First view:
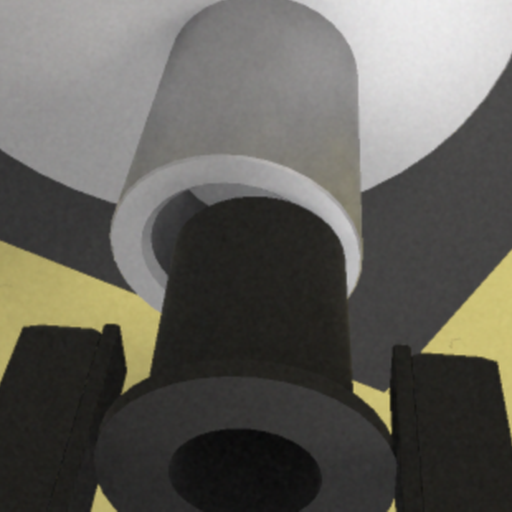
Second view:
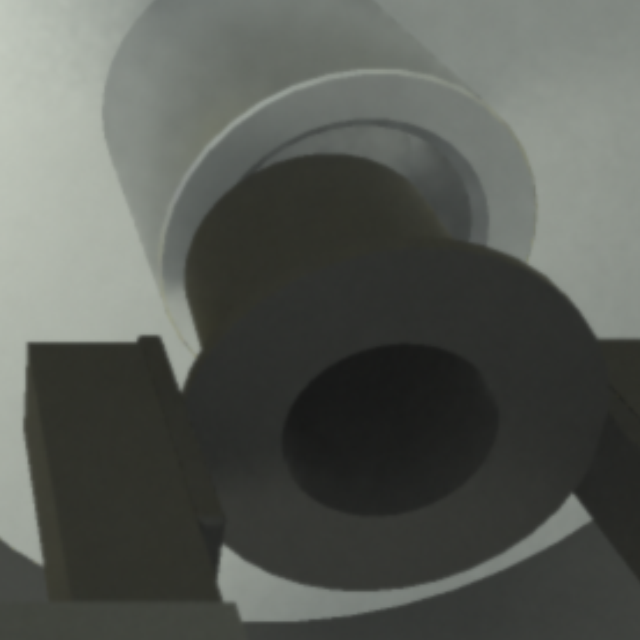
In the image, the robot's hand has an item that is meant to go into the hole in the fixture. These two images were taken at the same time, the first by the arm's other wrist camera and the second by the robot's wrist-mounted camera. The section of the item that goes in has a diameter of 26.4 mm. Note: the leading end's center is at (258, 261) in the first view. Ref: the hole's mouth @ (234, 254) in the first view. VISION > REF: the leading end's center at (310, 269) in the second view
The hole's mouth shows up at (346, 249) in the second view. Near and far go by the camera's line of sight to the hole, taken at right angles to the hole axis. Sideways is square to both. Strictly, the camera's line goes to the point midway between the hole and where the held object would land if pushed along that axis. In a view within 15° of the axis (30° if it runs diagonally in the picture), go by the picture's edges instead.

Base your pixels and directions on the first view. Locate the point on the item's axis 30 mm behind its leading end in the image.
(245, 472)
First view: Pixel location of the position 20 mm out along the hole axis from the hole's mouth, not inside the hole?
(214, 377)
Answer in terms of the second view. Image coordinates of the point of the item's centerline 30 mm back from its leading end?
(387, 430)
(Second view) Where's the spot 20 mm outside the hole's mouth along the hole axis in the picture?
(408, 344)
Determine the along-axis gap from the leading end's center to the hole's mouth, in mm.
2 mm
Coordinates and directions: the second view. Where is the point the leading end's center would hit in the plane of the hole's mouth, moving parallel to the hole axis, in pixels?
(305, 260)
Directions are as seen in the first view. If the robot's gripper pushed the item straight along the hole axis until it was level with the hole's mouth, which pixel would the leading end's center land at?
(260, 250)
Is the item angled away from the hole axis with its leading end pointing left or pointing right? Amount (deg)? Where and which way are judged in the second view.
Right, 2 degrees
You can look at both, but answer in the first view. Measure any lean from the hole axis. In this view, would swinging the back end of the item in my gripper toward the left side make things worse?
No
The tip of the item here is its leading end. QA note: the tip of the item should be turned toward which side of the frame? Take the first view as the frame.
Right
